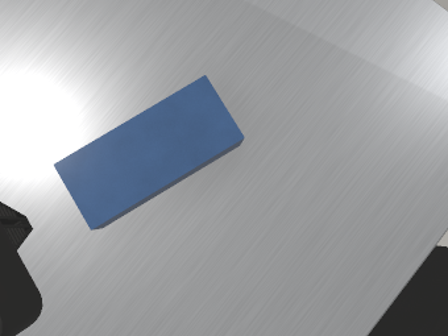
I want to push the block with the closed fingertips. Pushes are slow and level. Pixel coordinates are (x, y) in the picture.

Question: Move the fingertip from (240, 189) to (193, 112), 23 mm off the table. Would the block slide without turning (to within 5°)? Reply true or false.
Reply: false
